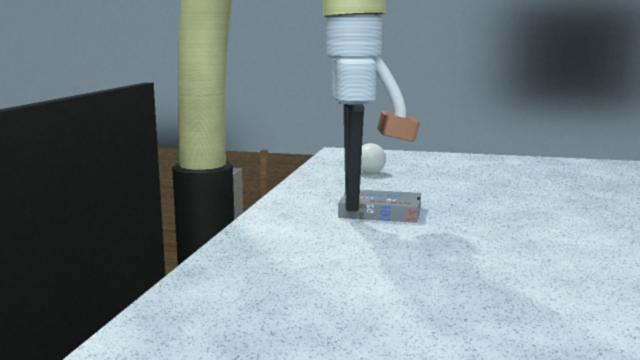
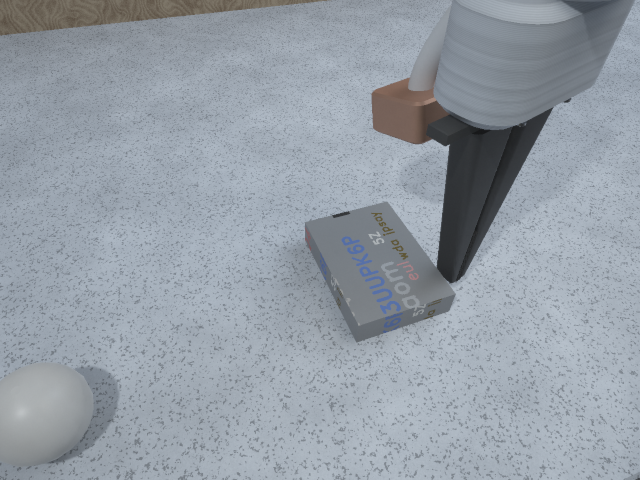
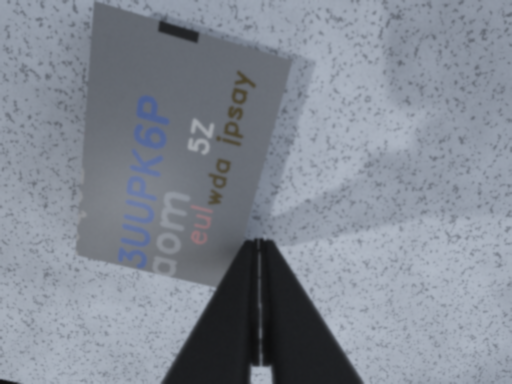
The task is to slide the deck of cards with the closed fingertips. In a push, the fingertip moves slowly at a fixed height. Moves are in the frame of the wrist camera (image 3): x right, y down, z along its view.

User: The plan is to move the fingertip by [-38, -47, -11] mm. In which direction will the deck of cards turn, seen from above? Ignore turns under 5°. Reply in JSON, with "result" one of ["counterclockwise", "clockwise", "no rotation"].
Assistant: {"result": "no rotation"}
